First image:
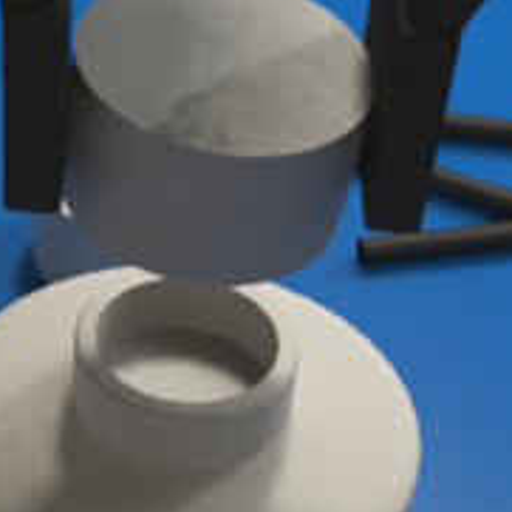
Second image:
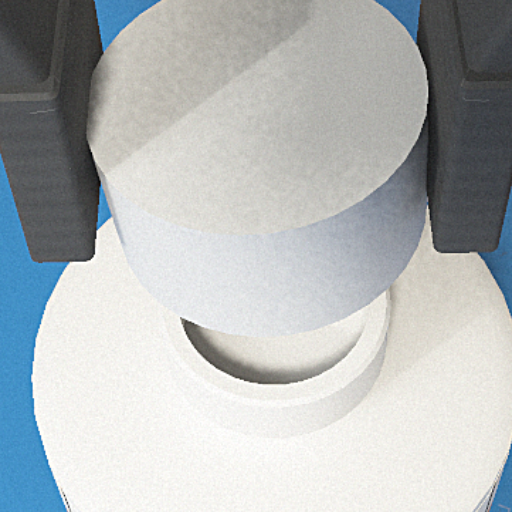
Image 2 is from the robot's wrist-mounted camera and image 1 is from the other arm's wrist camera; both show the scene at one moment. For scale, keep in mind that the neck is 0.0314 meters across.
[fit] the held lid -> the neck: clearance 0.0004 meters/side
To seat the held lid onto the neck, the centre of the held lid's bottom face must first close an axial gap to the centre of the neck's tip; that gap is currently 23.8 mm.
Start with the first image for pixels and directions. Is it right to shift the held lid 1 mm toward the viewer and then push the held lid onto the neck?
Not yet. Tilt the held lid's tail end 4° to the left, pivoting on its bottom. Then make that move, and guide it straight on.
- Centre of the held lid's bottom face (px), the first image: (200, 191)
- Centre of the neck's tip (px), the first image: (187, 338)
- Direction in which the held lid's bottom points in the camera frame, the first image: [-0.14, 0.61, 0.78]
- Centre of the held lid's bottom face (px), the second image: (270, 202)
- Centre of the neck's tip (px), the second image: (273, 297)
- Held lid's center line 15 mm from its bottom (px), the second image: (258, 121)
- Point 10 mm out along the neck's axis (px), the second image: (272, 257)
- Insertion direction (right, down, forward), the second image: [0.03, 0.60, 0.80]
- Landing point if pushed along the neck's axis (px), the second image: (273, 304)
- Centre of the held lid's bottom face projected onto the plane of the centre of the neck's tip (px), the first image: (187, 333)
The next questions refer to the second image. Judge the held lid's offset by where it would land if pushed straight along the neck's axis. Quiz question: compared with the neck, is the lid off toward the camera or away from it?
Toward it
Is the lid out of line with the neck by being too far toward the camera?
Yes
